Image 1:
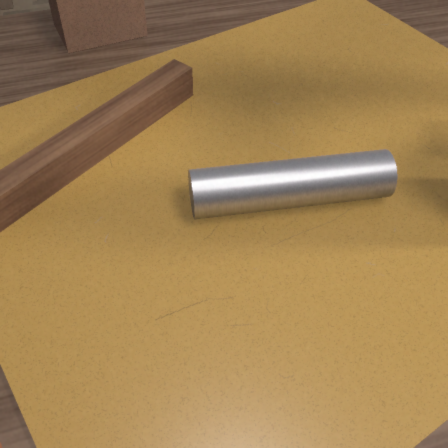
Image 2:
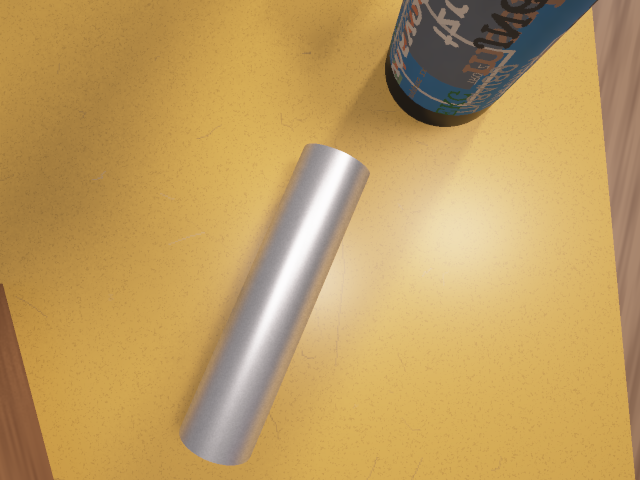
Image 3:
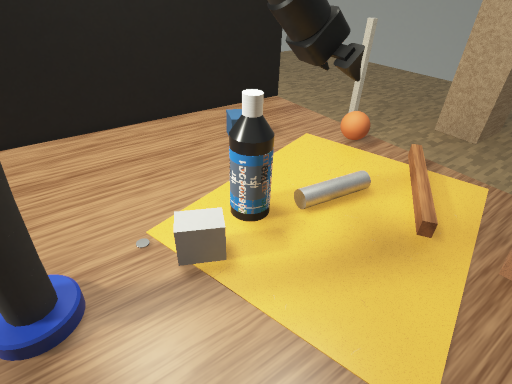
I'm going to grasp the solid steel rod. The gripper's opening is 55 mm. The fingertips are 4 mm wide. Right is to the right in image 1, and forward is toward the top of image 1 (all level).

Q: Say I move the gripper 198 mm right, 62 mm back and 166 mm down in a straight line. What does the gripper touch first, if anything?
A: The bottle
